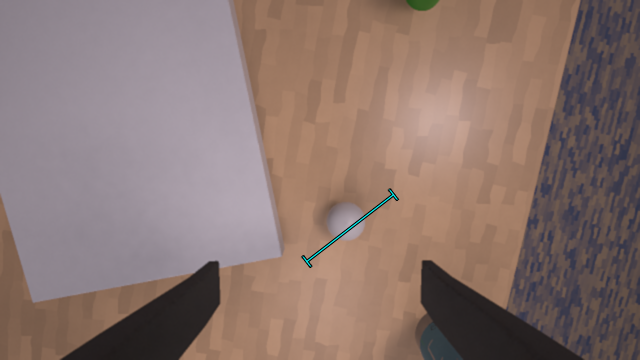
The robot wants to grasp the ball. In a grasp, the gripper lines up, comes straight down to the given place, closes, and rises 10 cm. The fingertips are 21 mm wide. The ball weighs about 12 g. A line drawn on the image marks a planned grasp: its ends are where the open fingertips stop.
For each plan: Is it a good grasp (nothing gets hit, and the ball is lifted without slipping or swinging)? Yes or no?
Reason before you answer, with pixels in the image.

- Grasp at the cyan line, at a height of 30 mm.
Open fingertips: (306, 261) and (393, 194)
Way in: clear.
The fingers overlap it by 3 mm from their tips.
They meet a corner or a slope.
That's too steep for friction to hold.
Answer: No
